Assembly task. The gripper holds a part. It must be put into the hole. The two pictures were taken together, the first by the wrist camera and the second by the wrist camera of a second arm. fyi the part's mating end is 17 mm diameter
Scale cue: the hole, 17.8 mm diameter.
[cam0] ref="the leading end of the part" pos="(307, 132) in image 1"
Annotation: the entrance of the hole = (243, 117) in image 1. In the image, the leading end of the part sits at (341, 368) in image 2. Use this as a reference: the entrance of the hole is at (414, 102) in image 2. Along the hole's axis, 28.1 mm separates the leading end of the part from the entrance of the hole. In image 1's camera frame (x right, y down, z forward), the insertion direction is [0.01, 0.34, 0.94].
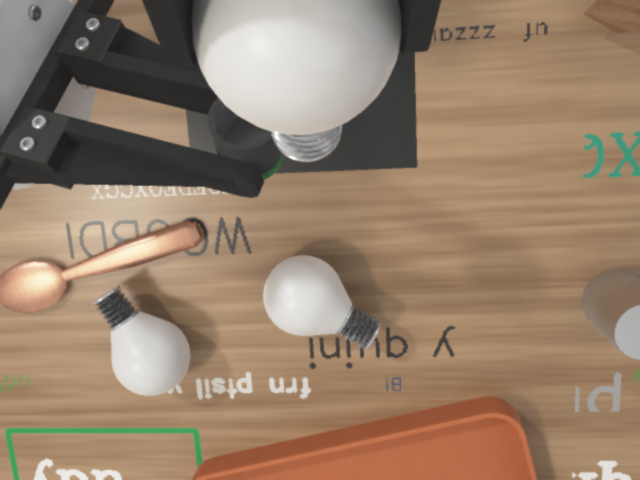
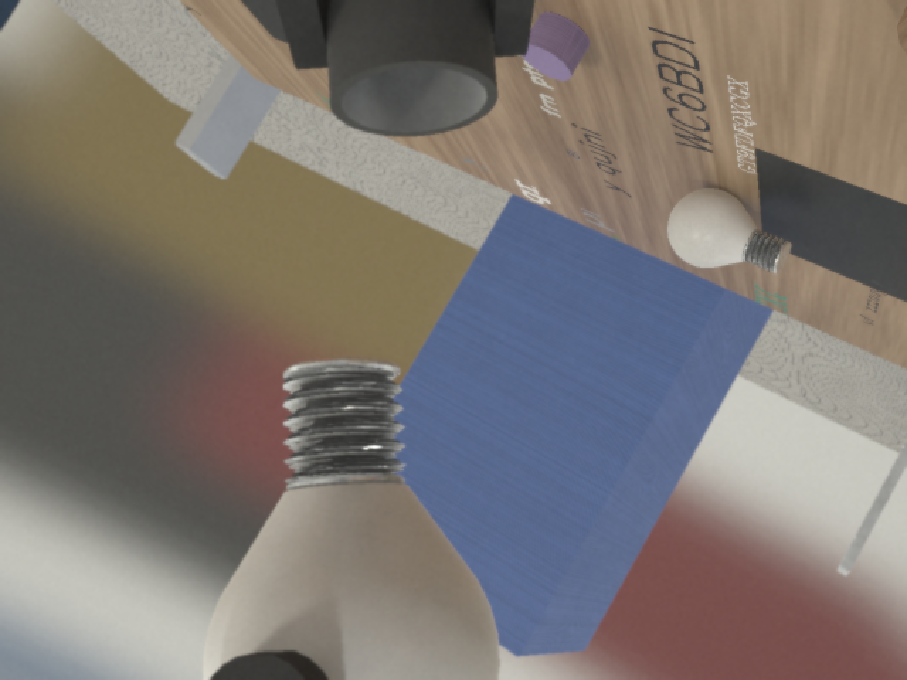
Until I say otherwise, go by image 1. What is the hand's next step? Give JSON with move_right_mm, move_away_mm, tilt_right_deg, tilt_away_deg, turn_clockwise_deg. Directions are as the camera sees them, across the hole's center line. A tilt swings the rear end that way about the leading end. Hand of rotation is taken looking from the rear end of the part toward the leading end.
{"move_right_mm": -15.9, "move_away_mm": 23.1, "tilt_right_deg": 1, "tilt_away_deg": 0, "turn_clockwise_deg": 0}
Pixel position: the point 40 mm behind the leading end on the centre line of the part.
(296, 27)
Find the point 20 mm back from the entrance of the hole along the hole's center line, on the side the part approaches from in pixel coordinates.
(234, 78)
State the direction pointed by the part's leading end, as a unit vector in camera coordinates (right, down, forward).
[0.03, 0.34, 0.94]
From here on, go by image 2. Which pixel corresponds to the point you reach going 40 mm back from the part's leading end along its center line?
(353, 663)
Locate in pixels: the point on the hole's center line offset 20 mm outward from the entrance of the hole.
(425, 257)
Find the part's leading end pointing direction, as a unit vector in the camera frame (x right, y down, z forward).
[-0.06, -0.97, 0.22]
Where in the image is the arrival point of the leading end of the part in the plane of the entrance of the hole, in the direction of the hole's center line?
(332, 182)
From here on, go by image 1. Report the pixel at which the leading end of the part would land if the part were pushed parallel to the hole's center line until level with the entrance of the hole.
(309, 181)
